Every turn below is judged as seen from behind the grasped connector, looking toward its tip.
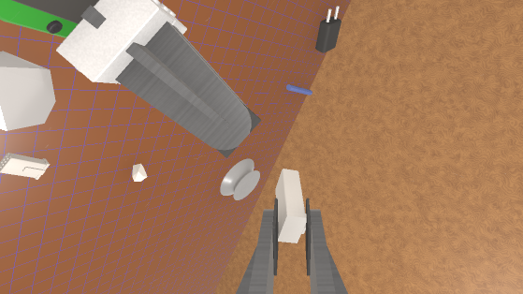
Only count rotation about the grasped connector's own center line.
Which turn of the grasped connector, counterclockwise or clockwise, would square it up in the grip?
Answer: Counterclockwise
